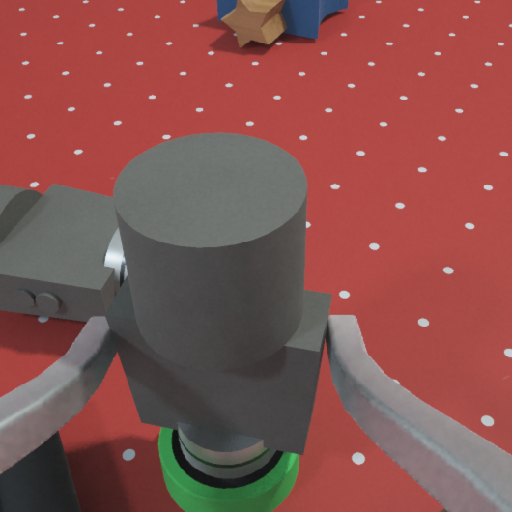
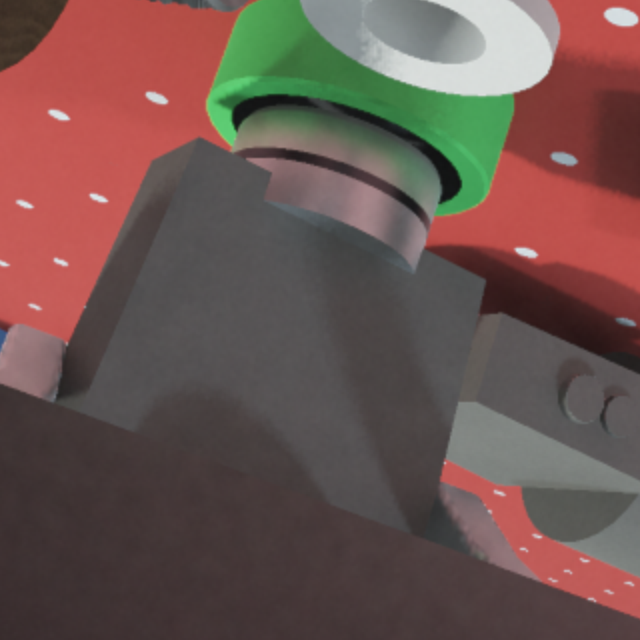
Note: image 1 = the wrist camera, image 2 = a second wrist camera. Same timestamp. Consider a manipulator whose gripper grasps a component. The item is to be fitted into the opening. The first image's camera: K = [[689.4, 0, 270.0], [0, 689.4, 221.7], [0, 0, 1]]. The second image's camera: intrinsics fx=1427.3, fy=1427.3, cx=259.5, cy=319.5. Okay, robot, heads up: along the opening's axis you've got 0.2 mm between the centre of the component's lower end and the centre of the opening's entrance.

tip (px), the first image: (230, 434)
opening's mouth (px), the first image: (229, 435)
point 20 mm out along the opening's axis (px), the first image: (224, 378)
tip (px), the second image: (342, 154)
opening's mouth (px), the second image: (345, 153)
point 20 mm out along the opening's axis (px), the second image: (286, 326)
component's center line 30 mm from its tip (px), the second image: (253, 416)
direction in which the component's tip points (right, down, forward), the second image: [0.32, -0.92, 0.24]
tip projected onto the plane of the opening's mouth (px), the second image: (342, 152)
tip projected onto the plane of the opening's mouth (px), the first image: (230, 435)
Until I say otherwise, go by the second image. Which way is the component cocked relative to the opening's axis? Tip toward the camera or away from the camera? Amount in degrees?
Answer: 0°
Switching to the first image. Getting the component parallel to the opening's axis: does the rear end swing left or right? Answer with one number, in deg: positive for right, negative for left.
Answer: 0
